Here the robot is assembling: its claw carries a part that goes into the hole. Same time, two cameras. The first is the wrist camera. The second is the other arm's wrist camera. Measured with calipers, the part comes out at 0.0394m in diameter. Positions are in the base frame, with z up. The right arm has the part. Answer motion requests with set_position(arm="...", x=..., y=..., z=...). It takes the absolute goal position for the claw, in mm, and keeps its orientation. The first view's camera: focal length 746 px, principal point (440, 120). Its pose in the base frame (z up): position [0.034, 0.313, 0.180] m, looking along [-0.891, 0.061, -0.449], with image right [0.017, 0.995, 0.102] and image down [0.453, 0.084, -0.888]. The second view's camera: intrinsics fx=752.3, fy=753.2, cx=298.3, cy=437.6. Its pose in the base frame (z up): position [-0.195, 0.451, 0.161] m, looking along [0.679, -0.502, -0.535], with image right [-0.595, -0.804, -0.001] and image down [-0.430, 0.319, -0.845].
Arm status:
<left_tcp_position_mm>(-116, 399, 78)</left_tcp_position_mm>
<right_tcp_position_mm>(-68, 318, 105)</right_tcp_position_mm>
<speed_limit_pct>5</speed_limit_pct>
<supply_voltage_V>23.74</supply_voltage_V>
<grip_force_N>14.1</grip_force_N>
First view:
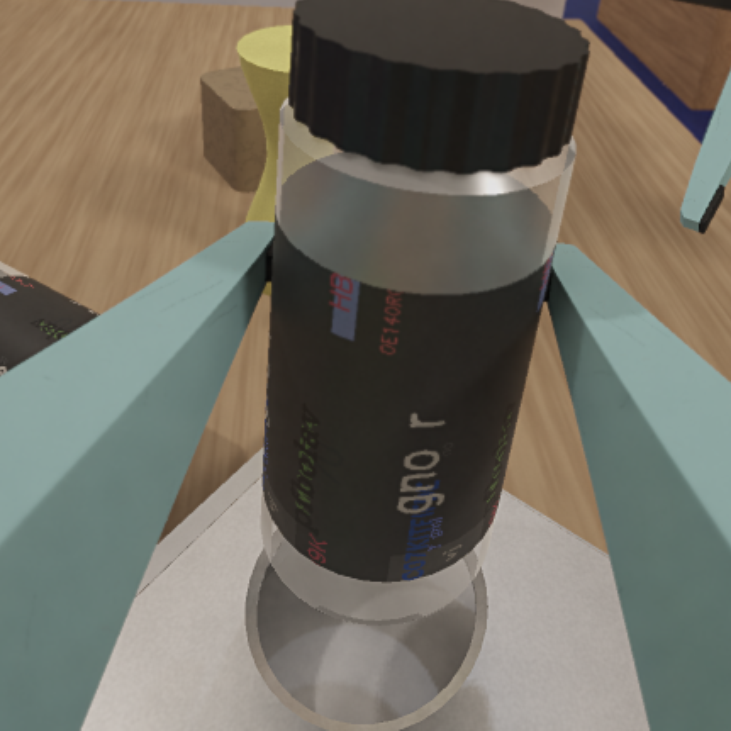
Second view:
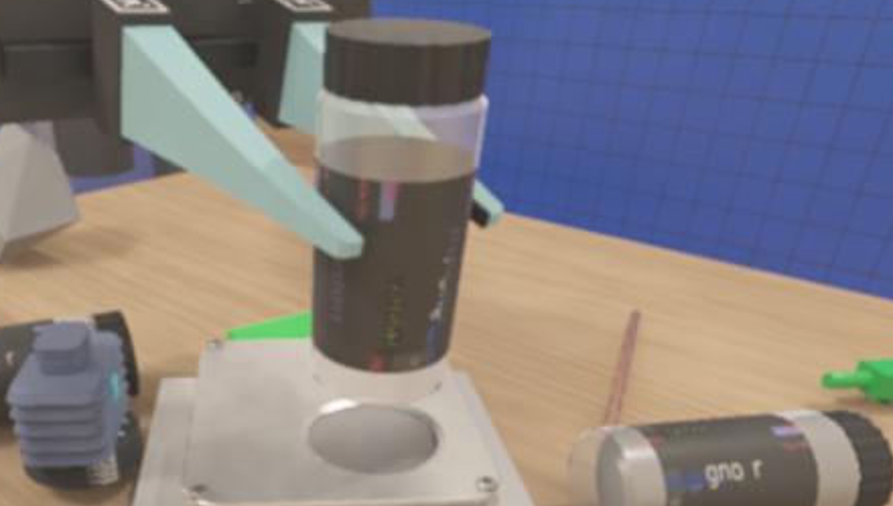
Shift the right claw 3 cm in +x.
set_position(arm="right", x=-38, y=318, z=105)

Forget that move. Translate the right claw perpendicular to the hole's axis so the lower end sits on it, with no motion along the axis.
set_position(arm="right", x=-68, y=318, z=105)
